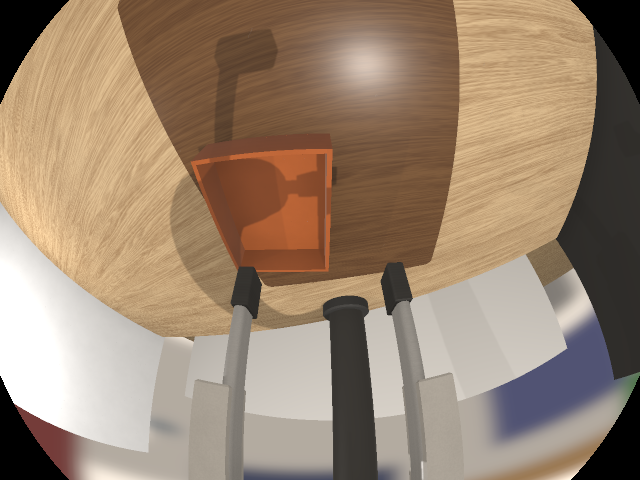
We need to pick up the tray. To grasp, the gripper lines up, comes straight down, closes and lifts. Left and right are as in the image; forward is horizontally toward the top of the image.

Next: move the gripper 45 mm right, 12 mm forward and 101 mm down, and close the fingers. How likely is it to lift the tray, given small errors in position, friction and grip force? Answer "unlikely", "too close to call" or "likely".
unlikely

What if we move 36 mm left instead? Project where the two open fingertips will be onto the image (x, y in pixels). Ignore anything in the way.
(204, 274) and (319, 274)

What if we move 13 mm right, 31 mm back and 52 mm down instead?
(292, 243) and (376, 241)
